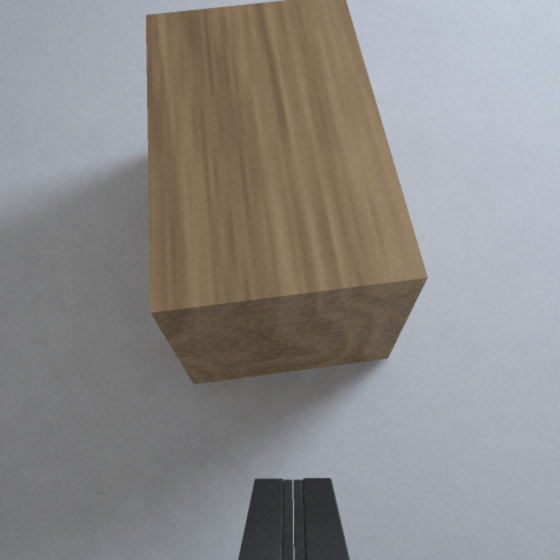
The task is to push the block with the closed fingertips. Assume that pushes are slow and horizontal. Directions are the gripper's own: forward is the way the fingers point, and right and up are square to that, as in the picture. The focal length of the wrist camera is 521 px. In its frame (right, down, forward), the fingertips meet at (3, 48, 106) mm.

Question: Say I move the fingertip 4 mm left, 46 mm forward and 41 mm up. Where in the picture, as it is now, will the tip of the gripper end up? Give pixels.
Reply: (274, 256)

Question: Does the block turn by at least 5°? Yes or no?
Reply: No
